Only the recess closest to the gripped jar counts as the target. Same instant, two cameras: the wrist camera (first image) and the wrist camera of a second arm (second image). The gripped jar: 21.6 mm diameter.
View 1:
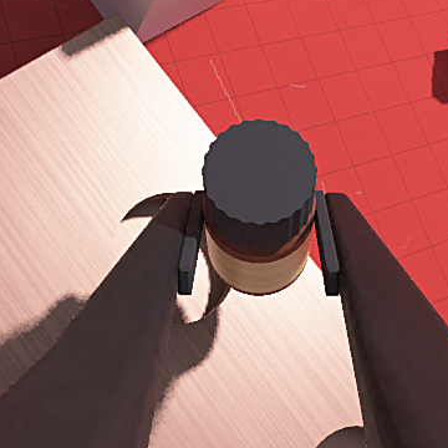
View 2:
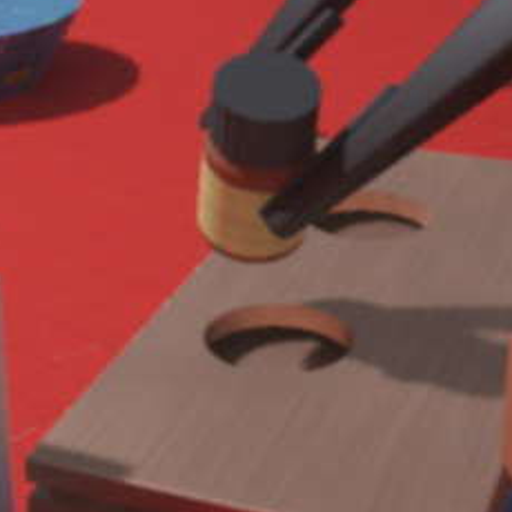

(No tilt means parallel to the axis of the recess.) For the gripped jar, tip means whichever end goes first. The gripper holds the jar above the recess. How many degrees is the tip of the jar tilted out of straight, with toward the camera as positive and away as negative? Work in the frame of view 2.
-21°
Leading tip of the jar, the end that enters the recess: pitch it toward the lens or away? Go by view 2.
Toward the lens
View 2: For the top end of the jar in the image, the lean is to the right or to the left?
right
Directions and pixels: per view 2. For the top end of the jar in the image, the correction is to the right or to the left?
left
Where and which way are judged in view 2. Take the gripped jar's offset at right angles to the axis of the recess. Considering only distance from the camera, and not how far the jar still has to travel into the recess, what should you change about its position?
Move it closer to the camera
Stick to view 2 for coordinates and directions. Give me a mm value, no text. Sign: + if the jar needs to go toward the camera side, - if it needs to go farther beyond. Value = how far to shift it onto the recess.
12.5
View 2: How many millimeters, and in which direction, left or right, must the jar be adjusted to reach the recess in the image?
5.5 mm, right
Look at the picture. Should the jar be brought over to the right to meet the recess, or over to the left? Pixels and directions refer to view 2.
right
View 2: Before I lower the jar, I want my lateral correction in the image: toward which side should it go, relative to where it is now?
The right.
